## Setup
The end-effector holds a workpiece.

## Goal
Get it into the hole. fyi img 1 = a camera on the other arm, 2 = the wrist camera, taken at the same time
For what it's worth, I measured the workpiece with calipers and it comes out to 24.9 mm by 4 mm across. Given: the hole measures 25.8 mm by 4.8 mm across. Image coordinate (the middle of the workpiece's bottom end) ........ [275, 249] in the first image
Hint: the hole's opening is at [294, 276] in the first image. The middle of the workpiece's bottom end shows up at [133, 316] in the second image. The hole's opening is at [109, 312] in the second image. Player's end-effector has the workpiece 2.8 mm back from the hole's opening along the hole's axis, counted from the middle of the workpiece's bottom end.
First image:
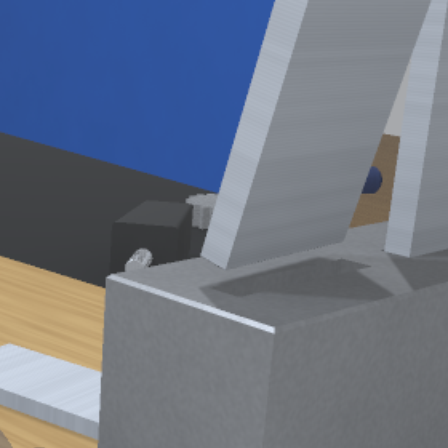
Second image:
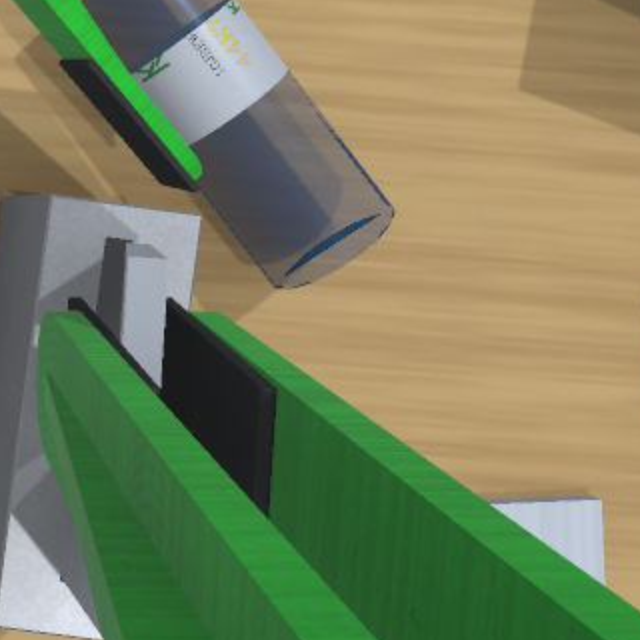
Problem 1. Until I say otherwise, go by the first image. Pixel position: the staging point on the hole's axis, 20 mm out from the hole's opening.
[312, 112]

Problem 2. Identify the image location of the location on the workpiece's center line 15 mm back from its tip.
[312, 135]

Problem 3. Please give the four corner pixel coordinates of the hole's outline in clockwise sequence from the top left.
[208, 287], [341, 258], [372, 266], [239, 297]

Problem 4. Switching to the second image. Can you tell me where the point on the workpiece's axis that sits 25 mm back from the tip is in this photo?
[134, 328]

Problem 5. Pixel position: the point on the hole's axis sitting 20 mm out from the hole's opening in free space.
[139, 322]

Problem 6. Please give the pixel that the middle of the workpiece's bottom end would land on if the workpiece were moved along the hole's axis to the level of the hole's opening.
[129, 315]

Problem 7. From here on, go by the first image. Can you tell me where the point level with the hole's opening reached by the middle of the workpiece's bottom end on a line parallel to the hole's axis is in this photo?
[273, 270]

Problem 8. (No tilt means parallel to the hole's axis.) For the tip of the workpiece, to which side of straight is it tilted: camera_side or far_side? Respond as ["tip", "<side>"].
["tip", "far_side"]

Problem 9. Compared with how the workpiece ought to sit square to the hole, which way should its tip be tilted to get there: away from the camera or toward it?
Toward it

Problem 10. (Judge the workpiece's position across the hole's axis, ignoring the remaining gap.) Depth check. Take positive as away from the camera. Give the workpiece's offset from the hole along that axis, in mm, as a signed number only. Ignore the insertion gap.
+2.1

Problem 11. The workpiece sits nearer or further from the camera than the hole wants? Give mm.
Further, 2.1 mm.

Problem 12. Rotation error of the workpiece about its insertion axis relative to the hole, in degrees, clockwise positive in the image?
-4

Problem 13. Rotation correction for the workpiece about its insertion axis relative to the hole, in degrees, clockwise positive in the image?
+4

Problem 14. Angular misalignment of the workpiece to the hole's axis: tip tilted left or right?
left

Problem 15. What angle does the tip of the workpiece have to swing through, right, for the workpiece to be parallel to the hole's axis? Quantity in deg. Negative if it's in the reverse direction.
+12

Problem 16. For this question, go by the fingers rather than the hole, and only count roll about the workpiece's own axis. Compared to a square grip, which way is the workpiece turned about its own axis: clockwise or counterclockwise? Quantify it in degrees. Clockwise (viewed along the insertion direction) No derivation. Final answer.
4° clockwise

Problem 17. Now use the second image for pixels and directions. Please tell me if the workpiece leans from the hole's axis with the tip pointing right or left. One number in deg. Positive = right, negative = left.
+14

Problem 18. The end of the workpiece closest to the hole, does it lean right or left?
It leans right.
